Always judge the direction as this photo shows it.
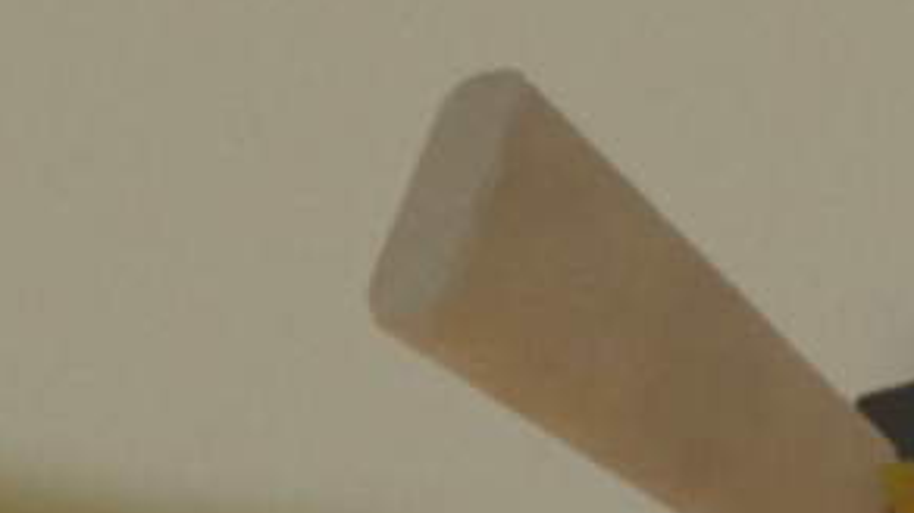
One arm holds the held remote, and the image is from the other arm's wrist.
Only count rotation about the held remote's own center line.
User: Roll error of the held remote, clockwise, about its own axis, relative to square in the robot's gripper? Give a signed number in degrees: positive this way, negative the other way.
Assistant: +23
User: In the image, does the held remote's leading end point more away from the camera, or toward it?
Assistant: toward
